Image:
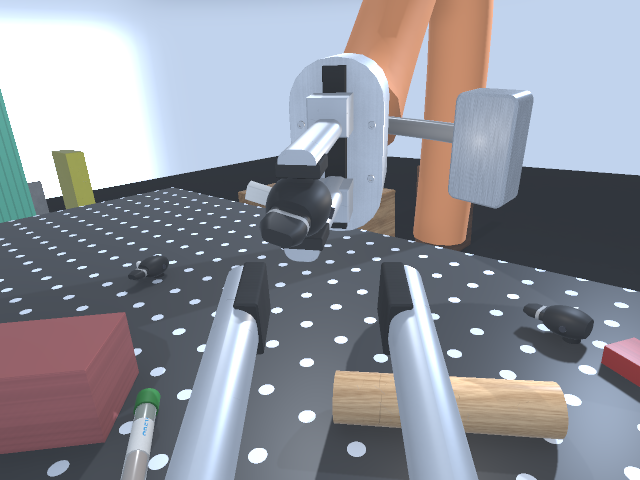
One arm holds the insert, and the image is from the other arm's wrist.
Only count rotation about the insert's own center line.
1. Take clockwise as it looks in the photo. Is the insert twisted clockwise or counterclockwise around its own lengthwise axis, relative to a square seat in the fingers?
clockwise
